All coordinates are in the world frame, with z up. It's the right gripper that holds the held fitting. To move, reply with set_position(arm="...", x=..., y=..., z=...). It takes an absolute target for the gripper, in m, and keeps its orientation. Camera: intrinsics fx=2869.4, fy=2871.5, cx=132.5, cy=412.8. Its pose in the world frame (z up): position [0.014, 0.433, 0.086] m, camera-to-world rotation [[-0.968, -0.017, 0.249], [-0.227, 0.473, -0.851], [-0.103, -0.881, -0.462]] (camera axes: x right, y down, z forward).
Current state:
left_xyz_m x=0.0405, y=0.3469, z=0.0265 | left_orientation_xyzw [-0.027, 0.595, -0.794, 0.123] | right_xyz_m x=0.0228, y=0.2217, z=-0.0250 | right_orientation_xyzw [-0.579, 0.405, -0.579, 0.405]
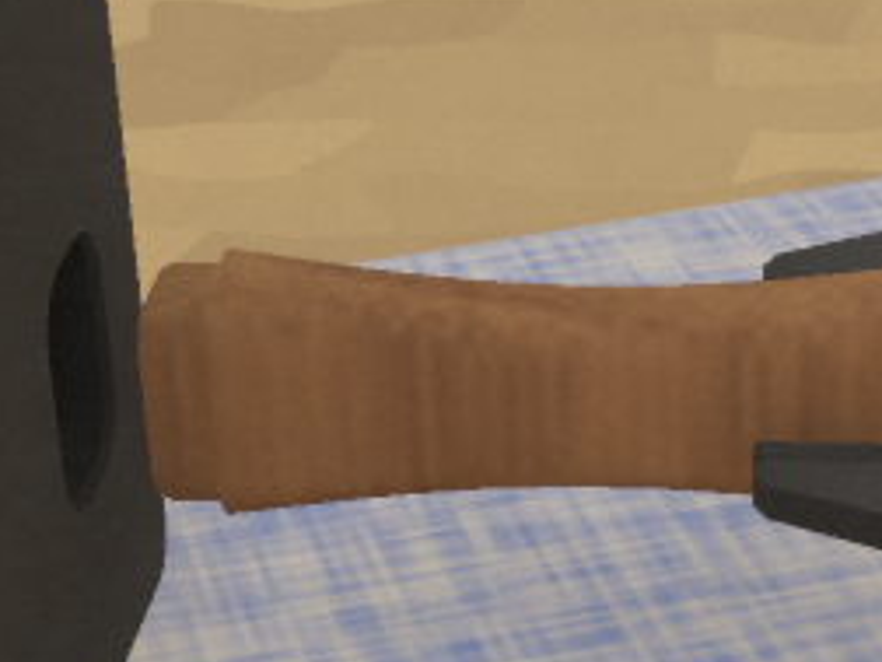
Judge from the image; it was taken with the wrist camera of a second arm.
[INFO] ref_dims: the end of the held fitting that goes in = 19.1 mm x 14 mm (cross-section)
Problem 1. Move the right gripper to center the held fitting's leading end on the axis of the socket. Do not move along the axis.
set_position(arm="right", x=0.0228, y=0.2221, z=-0.0240)
